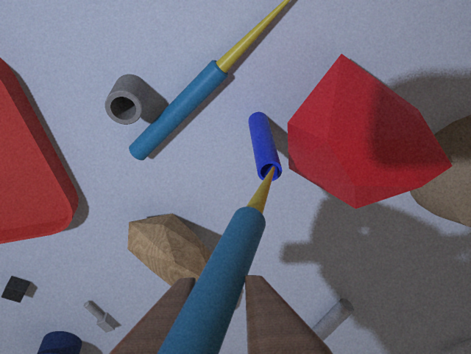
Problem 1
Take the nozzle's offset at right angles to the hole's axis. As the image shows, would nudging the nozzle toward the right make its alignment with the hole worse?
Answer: Yes
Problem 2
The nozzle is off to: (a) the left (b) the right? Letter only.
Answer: b
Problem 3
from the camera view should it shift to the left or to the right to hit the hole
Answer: to the left
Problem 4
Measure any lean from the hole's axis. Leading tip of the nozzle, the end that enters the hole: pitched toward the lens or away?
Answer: Away
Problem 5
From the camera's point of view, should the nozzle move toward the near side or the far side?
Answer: Toward the far side.
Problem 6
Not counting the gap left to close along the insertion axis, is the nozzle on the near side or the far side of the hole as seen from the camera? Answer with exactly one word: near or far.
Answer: near
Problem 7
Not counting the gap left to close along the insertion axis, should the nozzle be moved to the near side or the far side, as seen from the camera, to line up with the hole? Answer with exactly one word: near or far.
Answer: far
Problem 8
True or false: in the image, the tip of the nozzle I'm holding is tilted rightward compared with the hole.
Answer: True
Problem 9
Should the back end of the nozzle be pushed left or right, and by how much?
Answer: Right, 14°
